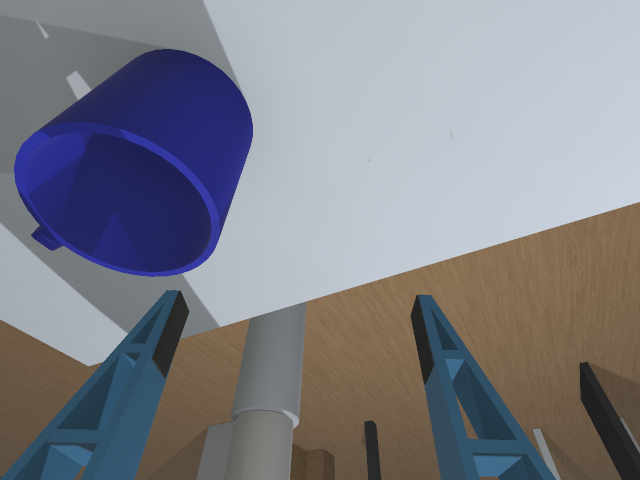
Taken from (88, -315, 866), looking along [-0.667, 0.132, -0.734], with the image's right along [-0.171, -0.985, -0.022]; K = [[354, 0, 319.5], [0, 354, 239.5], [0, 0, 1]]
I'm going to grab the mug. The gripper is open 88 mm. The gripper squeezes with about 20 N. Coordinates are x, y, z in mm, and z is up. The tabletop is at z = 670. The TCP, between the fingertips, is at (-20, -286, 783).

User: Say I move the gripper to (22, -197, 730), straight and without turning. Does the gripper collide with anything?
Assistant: Yes
